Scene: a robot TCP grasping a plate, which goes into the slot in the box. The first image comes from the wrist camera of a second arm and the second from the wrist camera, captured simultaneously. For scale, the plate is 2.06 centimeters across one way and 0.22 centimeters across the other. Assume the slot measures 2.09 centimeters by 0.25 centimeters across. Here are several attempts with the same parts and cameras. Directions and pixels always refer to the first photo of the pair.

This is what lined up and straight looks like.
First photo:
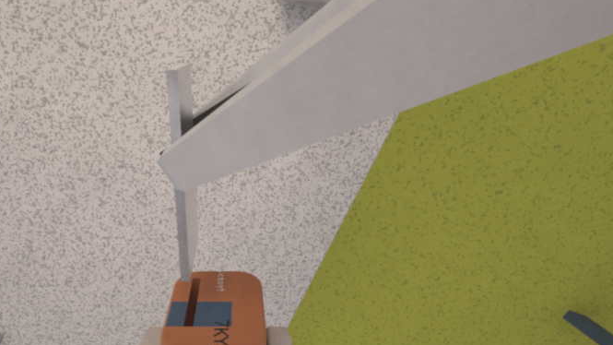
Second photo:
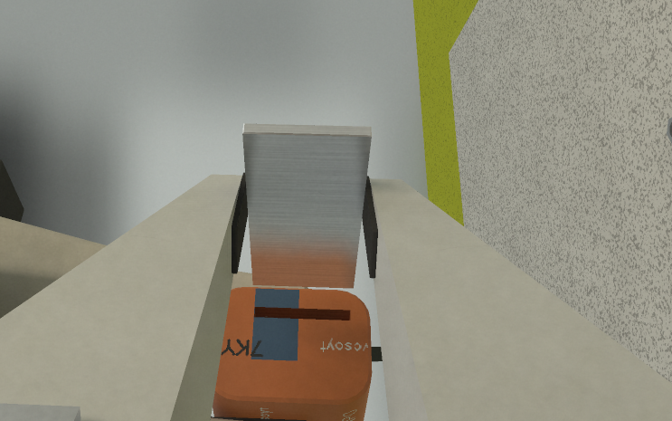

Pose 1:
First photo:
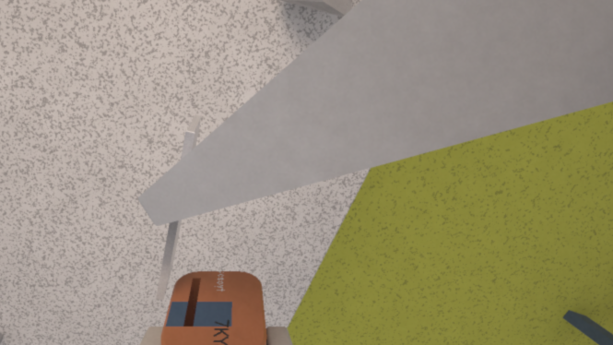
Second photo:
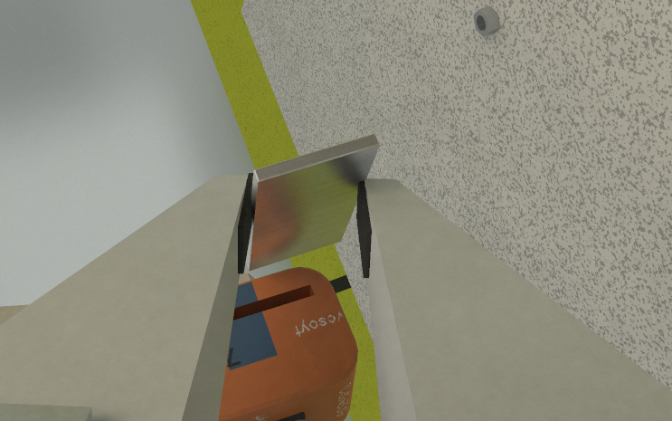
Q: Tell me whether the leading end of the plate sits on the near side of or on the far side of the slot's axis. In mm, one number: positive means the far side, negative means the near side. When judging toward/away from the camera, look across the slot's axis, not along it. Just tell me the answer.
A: 11

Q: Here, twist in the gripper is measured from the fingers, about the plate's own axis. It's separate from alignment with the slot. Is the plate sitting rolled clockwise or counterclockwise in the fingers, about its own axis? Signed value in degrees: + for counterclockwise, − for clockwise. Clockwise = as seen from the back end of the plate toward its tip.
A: 22

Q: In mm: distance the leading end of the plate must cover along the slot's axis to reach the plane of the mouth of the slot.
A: 0 mm
